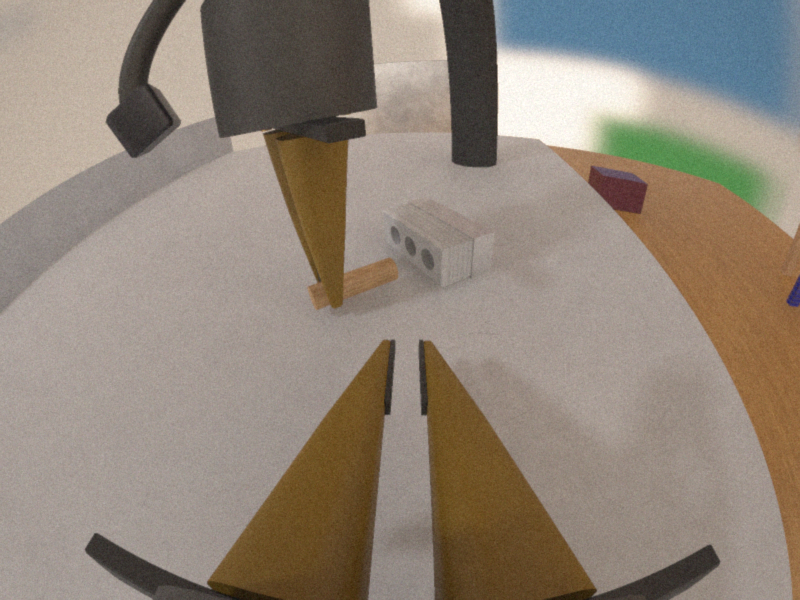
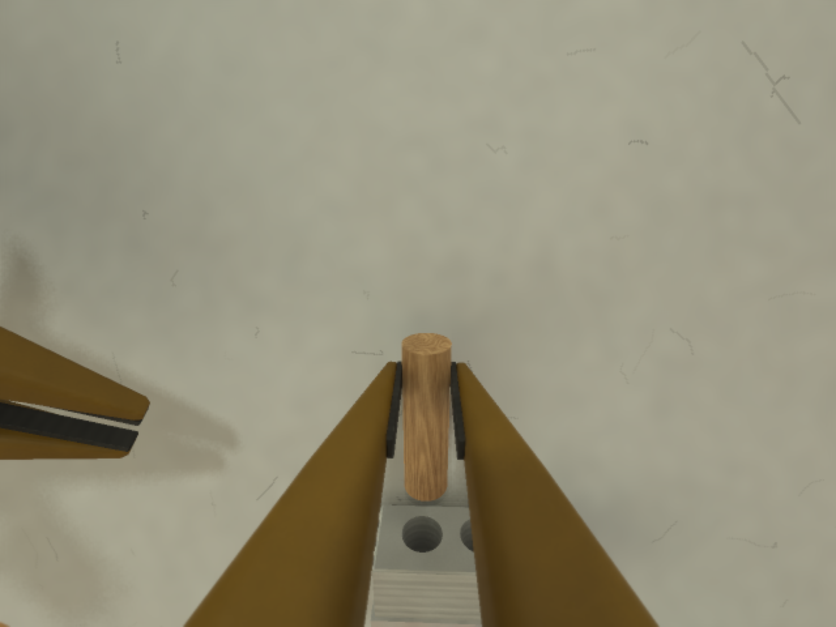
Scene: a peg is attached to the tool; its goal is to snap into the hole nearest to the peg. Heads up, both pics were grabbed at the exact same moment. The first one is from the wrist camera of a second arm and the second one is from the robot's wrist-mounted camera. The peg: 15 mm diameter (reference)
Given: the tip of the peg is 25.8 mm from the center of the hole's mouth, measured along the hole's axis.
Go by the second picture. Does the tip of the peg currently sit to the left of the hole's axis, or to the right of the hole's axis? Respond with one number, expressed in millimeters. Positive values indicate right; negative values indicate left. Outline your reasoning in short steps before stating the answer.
Tip at [425, 483], hole at [422, 533]
Gap along the axis ≈ 25.8 mm
Pushed straight in, it lands at [425, 537]
Its miss has a component of 2.9 px right
Scale that way ≈ 2.67 px/mm
Offset = 2.9 / 2.67 = 1.1 mm
Final answer: 1.1
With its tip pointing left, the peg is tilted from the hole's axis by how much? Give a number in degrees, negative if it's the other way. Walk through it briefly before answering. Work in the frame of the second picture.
Tip at [425, 483]
50 mm back along its center line: [426, 356]
If it were straight, that would be at [427, 356]
The difference has a component of 1.0 px left
At about 3.31 px/mm, that's 1.0 / 3.31 = 0.3 mm
Its rear end leans asin(0.3 / 50) = 0° that way
Final answer: 0
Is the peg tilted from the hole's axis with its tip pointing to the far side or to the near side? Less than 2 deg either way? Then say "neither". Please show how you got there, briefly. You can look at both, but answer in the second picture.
If it were straight, the peg would be seen about 45° from end-on
It's seen about 45° from end-on
Its rear end leans 45 - 45 = 0°
Final answer: neither
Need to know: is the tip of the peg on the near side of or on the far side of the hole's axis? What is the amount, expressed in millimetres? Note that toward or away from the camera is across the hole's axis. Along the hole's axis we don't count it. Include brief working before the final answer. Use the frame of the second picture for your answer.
The second picture: tip at [425, 483], hole at [422, 533]
The first picture: tip at [392, 268], hole at [427, 259]
Let g be the gap along the axis, d the offset away from the second picture's camera, and s the offset to the right in the second picture
s ≈ 1.1 mm
In the second picture it looks 15.1 mm out along the axis: 0.63 g + 0.77 d = 15.1
In the first picture it looks -1.9 mm across the axis (down is positive): 0.82 d - 0.58 s = -1.9
Solving: g = 25.8 mm, d = -1.5 mm
Final answer: near side, 1.5 mm
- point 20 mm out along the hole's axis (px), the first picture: [401, 268]
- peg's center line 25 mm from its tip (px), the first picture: [356, 281]
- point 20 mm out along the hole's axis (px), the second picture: [422, 492]
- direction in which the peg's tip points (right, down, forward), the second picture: [0.00, 0.93, 0.36]
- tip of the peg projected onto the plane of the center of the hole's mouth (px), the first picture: [426, 256]
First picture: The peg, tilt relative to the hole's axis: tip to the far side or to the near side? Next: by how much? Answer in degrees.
0 deg
